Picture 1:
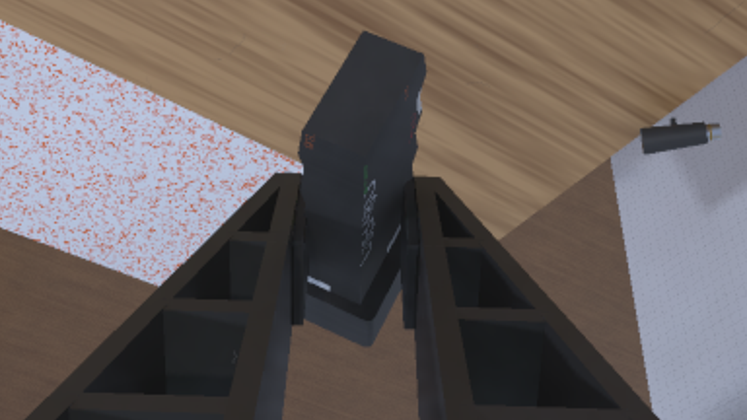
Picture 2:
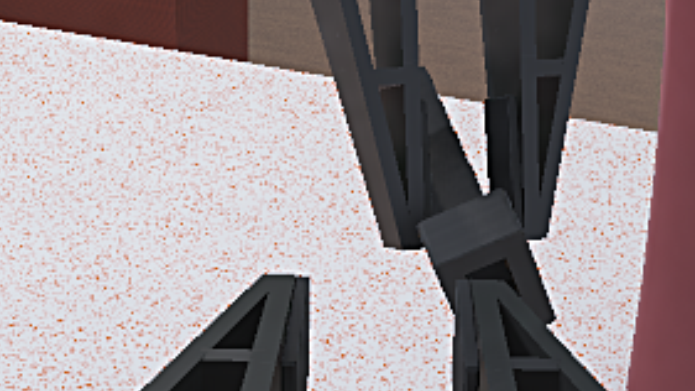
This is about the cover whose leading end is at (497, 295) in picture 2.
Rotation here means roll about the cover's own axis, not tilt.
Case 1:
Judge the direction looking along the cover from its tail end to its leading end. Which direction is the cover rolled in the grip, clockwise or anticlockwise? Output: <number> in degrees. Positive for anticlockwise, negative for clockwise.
-25

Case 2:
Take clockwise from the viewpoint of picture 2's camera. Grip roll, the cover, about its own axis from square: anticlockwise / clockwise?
anticlockwise

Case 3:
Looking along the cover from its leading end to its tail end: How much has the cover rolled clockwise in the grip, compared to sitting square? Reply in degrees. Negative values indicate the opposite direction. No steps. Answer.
-25

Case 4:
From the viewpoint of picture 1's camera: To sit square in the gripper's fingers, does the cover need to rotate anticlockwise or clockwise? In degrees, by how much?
anticlockwise, 25 degrees
